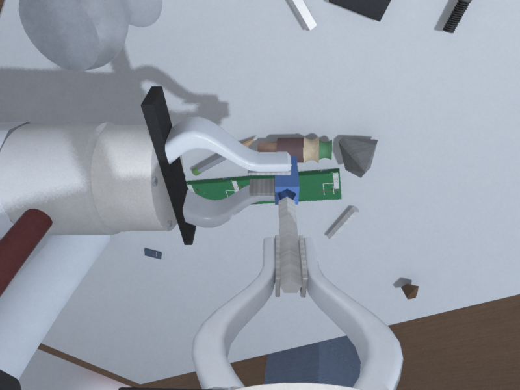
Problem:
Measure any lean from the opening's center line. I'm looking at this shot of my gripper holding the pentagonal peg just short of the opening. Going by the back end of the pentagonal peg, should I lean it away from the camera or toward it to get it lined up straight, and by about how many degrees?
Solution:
Away from the camera, 5.2°
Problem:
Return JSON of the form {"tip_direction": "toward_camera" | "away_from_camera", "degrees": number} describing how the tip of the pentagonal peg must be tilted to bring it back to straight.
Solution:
{"tip_direction": "toward_camera", "degrees": 5.2}
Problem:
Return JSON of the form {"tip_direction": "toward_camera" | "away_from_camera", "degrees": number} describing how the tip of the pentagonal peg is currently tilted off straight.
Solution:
{"tip_direction": "away_from_camera", "degrees": 5.2}
